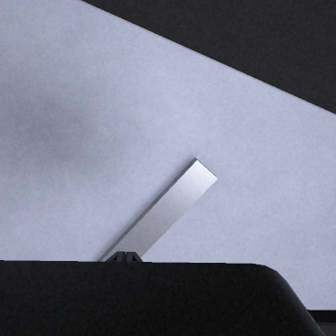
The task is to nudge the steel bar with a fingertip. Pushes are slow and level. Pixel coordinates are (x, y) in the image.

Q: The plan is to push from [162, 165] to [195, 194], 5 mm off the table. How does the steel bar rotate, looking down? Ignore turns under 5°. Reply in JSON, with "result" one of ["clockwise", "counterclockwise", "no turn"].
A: {"result": "clockwise"}
